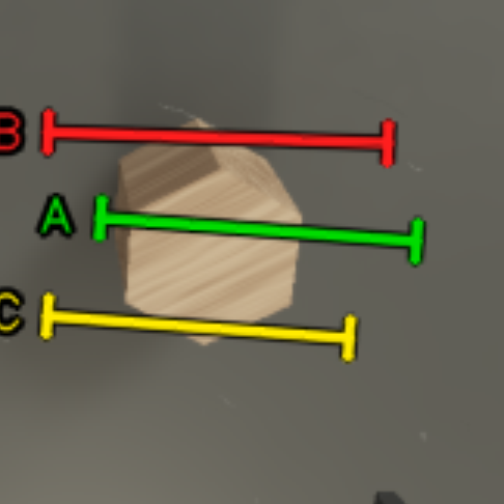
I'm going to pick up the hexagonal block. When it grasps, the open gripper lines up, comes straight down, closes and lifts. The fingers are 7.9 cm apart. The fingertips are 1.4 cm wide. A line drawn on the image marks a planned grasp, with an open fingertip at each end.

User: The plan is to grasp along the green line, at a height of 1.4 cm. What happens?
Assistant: It's held firmly, and lifts cleanly.
